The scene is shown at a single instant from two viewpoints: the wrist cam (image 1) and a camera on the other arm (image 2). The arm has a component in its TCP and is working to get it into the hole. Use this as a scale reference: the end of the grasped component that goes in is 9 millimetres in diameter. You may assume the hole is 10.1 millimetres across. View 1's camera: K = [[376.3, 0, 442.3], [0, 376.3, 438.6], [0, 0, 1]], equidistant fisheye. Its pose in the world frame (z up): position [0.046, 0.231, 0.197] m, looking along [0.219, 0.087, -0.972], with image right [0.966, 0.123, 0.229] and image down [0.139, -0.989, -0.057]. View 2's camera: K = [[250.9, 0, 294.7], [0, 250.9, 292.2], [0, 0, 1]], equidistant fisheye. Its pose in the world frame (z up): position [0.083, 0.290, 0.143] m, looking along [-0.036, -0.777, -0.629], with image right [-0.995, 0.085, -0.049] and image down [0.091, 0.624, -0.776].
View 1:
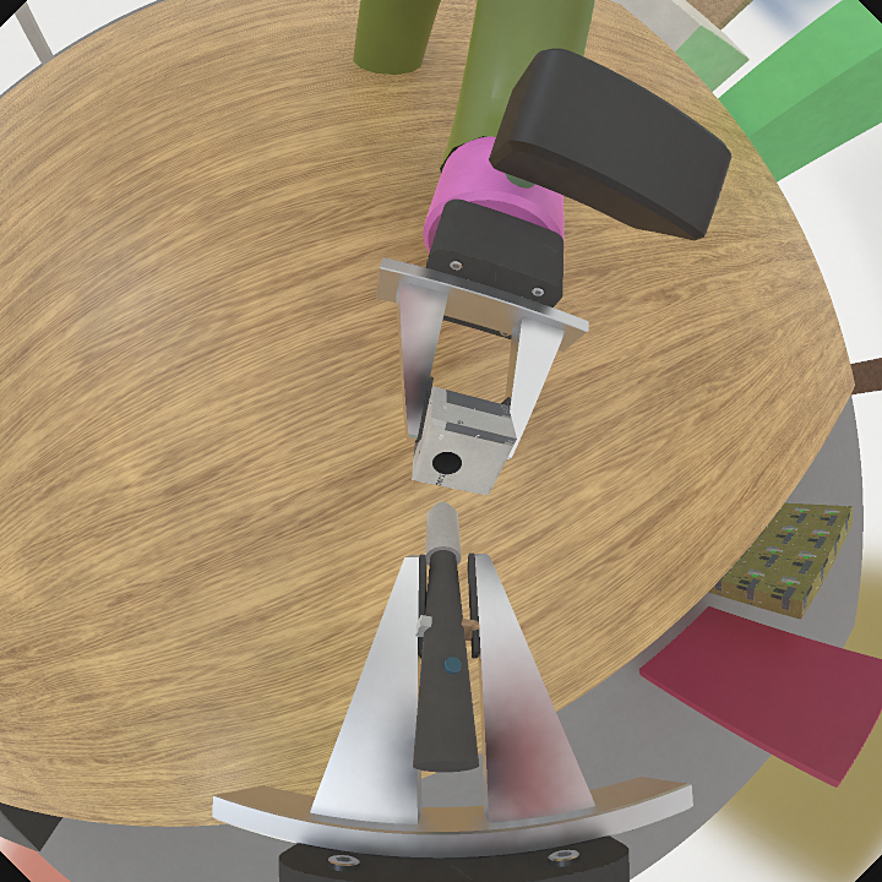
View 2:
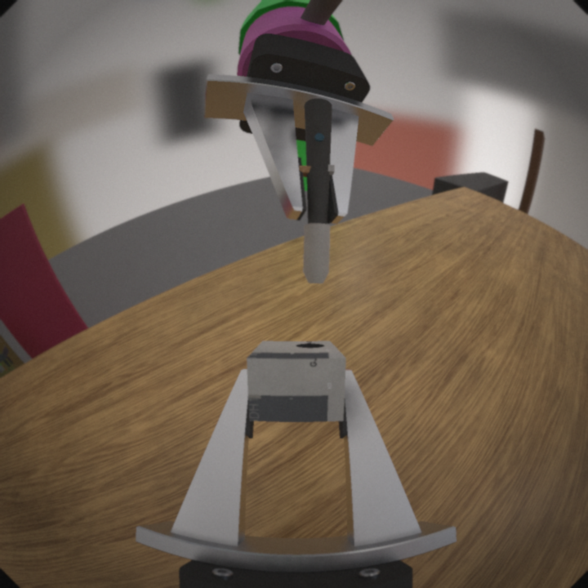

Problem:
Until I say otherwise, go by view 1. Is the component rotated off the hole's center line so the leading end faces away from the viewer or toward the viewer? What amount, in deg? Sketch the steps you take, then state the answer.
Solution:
If it were straight, the component would be seen about 47° from end-on
It's seen about 39° from end-on
Its tail end leans 47 - 39 = 8° toward the viewer, so its leading end points away from the viewer
Answer: 8 degrees away

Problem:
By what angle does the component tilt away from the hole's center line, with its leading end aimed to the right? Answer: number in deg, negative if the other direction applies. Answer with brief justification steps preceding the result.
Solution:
Leading end at (442,508)
50 mm back along its center line: (444,665)
If it were straight, that would be at (442,676)
The difference has a component of 2.3 px to the right
At about 4.91 px/mm, that's 2.3 / 4.91 = 0.5 mm
Its tail end leans asin(0.5 / 50) = 1° that way, so its leading end points to the left
Answer: -1

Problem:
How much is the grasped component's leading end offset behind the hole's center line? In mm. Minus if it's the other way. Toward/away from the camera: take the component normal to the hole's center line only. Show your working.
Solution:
View 1: leading end at (442,508), hole at (447,463)
View 2: leading end at (315,283), hole at (310,345)
Let g be the gap along the axis, d the offset away from view 1's camera, and s the offset to the right in view 1
s ≈ -1.6 mm
In view 1 it looks 13.2 mm out along the axis: 0.65 g + 0.76 d + 0.01 s = 13.2
In view 2 it looks 21.5 mm out along the axis: 0.99 g + 0.15 d - 0.06 s = 21.5
Solving: g = 21.8 mm, d = -1.3 mm
Answer: -1.3
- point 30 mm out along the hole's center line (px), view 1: (448,532)
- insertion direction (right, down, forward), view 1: [0.00, -0.60, 0.80]
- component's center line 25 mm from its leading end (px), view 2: (317,212)
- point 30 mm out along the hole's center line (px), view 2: (310,260)
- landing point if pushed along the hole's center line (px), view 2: (315,345)
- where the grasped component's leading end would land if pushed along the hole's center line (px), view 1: (442,460)

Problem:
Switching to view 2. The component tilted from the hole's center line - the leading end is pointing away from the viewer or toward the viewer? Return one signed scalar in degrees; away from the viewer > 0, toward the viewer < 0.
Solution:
8

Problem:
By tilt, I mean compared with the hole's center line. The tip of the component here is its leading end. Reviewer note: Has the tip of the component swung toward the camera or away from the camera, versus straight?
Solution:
The tip has swung 8° away from the camera.
